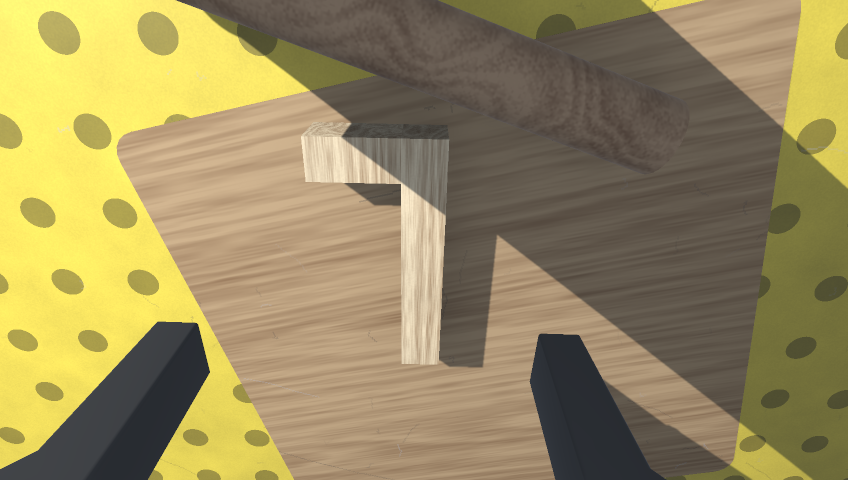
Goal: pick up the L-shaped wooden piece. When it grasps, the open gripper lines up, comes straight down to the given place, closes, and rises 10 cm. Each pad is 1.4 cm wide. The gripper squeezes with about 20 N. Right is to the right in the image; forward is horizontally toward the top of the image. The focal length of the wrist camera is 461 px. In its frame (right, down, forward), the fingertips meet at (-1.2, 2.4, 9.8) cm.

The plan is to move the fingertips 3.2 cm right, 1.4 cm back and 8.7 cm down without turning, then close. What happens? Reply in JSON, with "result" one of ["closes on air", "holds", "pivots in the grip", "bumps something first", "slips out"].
{"result": "holds"}

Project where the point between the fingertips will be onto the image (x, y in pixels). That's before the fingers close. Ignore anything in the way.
(478, 229)

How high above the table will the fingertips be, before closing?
1.2 cm
